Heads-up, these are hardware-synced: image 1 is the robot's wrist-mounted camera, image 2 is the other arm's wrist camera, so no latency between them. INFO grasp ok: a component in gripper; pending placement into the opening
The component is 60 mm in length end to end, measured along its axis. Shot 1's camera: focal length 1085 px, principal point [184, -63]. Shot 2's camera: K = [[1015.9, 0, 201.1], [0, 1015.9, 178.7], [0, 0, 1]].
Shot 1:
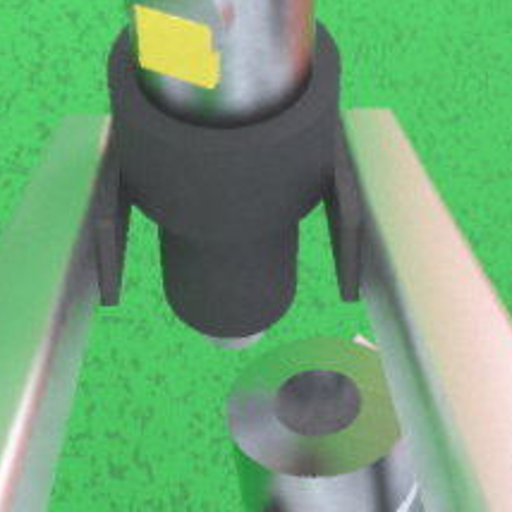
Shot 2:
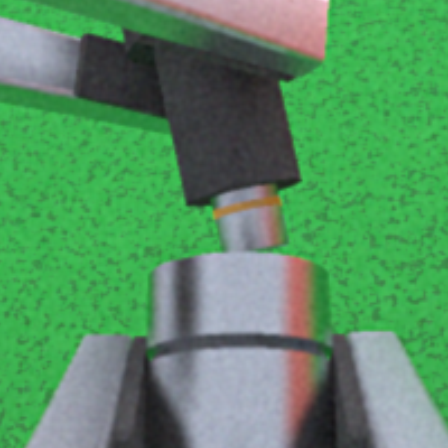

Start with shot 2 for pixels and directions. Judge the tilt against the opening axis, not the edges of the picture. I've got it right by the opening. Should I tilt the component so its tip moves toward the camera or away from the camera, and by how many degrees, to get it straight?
Tip toward the camera, 14°
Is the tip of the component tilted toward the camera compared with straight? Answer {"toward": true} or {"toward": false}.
{"toward": false}
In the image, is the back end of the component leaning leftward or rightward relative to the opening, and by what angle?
Leftward, 11°
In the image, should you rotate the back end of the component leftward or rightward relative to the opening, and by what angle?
Rightward, 11°
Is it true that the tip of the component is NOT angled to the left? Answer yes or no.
yes
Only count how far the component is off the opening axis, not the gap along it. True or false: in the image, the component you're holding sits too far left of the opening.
False
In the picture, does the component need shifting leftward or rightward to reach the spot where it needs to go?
It needs shifting leftward.
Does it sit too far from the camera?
Yes.
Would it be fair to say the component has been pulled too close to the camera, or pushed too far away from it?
pushed
